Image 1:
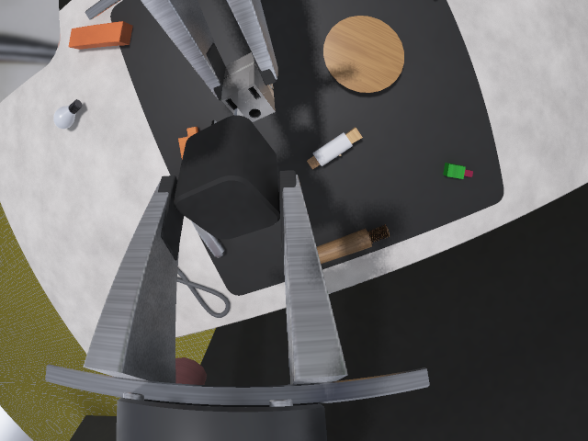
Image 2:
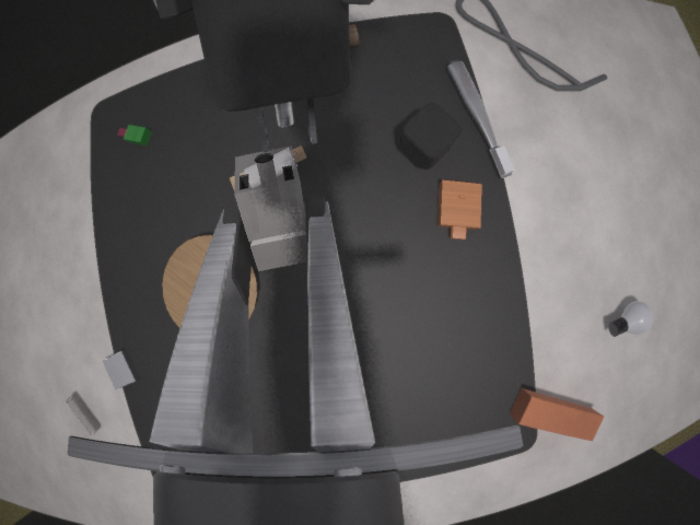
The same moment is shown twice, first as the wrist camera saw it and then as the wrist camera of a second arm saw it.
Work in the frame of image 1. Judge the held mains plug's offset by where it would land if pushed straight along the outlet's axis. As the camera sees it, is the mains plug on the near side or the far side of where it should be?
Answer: the far side

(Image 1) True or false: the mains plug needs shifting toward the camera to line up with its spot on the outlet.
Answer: True

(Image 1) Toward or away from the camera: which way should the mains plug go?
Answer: Toward the camera

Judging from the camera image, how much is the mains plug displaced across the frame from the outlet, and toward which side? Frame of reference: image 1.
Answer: 6.6 mm toward the left

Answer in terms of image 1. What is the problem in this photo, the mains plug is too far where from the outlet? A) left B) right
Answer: A

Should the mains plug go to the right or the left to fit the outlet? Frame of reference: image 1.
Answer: It should go to the right.

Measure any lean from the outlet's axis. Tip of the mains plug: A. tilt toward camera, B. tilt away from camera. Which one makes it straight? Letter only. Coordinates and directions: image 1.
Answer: A

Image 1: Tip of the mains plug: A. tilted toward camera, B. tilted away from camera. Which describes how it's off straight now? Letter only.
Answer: B

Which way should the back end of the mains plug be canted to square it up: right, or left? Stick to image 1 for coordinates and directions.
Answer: It should be canted right.

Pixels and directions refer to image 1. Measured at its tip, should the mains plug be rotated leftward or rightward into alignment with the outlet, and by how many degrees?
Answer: Leftward, 2°
